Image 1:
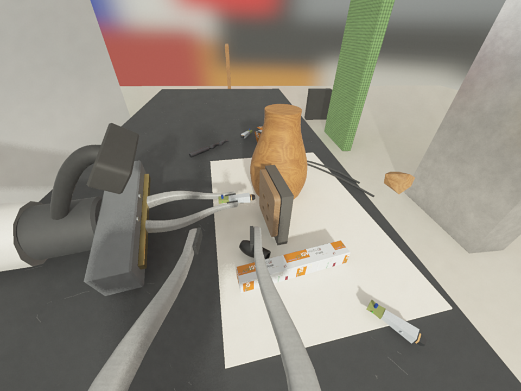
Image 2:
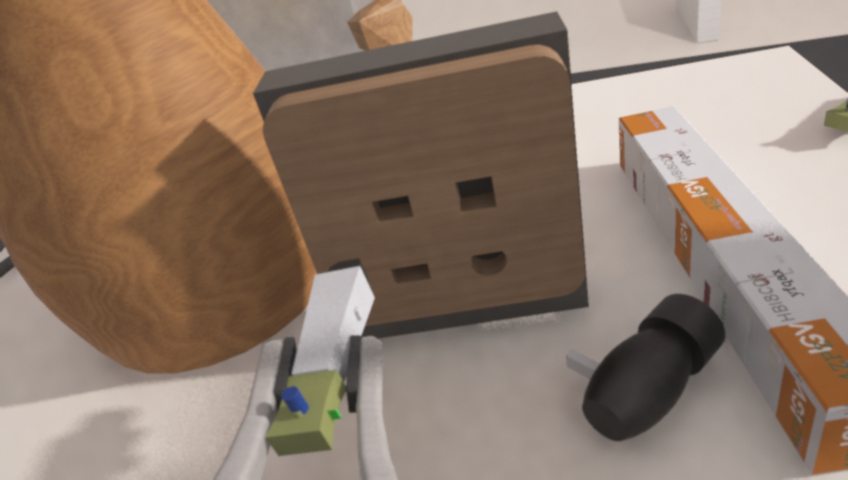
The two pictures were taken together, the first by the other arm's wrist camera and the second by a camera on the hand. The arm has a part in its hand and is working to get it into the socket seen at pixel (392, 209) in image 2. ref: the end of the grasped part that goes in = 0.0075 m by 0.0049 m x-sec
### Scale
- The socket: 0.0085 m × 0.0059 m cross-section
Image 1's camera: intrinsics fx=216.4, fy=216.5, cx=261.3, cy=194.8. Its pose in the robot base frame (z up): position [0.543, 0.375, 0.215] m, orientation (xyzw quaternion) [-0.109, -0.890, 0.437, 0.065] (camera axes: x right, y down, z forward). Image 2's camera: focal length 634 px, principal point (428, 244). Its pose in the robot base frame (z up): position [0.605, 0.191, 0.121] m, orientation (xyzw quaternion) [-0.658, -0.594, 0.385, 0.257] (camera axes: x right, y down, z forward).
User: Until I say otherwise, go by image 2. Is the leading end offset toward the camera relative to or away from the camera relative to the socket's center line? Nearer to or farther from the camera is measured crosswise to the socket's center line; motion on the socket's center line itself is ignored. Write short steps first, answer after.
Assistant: Image 2: leading end at (351, 265), socket at (392, 209)
Image 1: leading end at (255, 196), socket at (263, 196)
Let g be the gap along the axis, d the offset away from image 2's camera, and s the offset to the right in image 2
s ≈ -7.8 mm
In image 2 it looks 13.5 mm out along the axis: 0.54 g + 0.84 d + 0.04 s = 13.5
In image 1 it looks 11.4 mm out along the axis: 0.98 g + 0.19 d - 0.11 s = 11.4
Solving: g = 8.6 mm, d = 10.9 mm
Final answer: away

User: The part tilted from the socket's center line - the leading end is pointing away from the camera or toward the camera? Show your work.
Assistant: If it were straight, the part would be seen about 38° from end-on
It's seen about 40° from end-on
Its back end leans 40 - 38 = 2° away from the camera, so its leading end points toward the camera
Final answer: toward

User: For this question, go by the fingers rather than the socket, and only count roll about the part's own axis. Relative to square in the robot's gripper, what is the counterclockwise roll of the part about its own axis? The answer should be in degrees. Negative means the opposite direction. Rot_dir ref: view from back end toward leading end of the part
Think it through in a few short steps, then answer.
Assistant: Across its leading end, its midline runs from (341, 267) to (361, 263)
Square in the fingers, that would run from (340, 264) to (362, 265)
So it's rolled about 17° counterclockwise
Final answer: 17

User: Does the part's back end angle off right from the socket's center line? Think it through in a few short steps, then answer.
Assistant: Leading end at (351, 265)
30 mm back along its center line: (322, 364)
If it were straight, that would be at (335, 362)
The difference has a component of 12.9 px left
At about 5.34 px/mm, that's 12.9 / 5.34 = 2.4 mm
Its back end leans asin(2.4 / 30) = 5° that way, so its leading end points right
Final answer: no

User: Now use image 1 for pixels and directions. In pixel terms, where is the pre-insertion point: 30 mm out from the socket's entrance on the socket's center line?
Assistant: (240, 200)

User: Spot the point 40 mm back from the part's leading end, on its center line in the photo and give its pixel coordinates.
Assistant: (224, 199)

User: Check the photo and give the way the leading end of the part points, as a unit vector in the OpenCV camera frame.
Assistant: [0.99, -0.09, 0.14]

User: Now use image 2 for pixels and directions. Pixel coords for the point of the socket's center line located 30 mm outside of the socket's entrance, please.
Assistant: (385, 294)

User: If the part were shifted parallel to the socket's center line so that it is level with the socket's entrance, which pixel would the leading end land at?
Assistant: (354, 243)

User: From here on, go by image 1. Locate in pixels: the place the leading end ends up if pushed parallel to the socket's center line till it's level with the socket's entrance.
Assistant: (261, 196)
